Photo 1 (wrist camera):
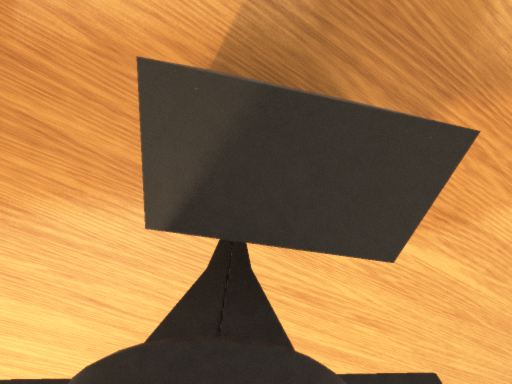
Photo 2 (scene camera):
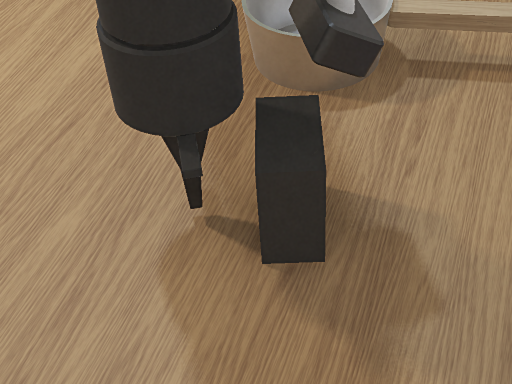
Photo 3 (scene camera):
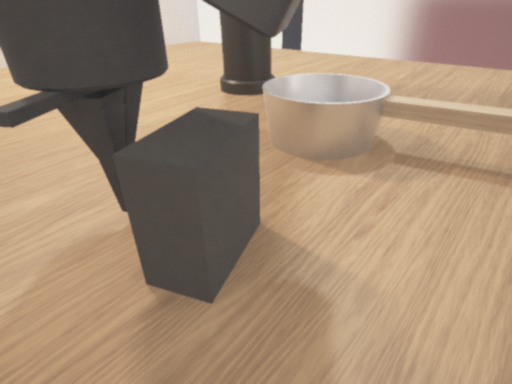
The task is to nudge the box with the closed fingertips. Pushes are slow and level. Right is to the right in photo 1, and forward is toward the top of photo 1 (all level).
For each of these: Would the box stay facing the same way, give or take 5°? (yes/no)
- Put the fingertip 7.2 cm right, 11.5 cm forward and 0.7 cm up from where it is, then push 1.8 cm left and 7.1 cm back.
no
